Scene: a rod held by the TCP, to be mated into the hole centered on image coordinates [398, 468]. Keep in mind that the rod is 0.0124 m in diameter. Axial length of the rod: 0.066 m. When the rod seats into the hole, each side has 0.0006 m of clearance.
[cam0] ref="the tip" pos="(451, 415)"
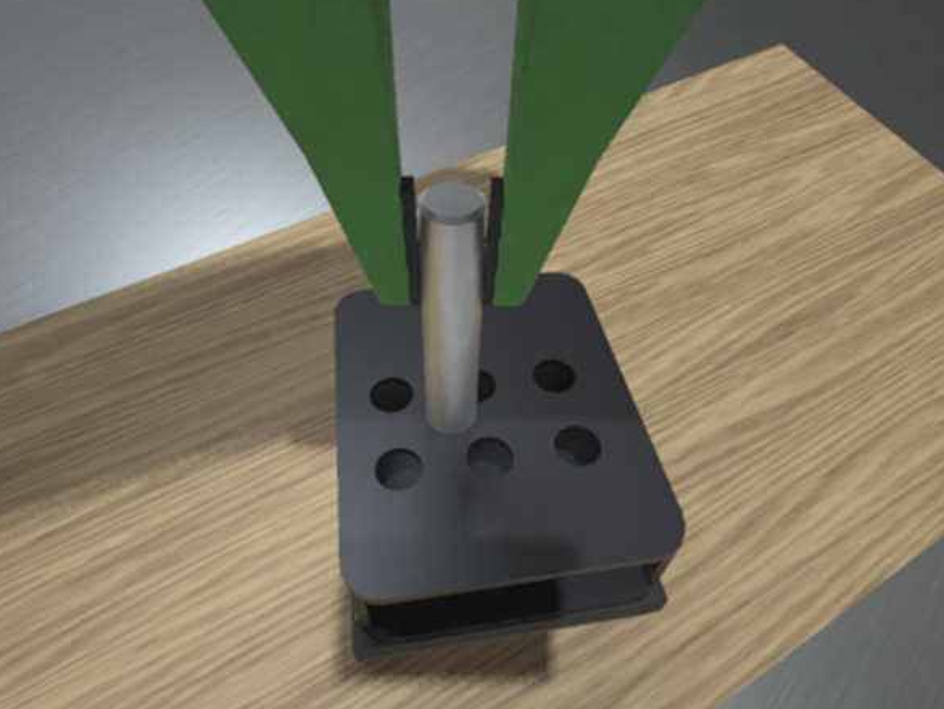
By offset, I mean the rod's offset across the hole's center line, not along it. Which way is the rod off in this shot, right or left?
It's off to the right.
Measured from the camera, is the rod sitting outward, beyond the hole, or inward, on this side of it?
Outward
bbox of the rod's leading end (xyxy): [431, 399, 471, 432]
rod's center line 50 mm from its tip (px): (451, 267)
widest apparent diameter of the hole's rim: 49 px
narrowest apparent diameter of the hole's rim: 43 px
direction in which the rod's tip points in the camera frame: [-0.01, 0.68, 0.73]
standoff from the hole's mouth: 22 mm
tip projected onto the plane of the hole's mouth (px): (450, 460)
